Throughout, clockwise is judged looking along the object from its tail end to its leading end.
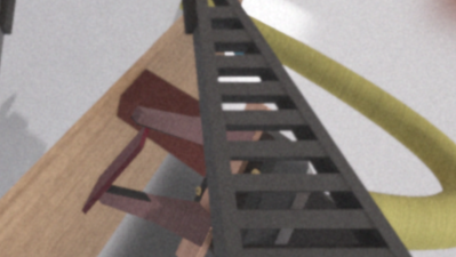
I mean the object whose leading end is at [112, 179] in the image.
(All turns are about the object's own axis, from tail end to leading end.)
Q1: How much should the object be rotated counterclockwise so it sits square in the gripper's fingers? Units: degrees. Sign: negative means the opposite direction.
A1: -15
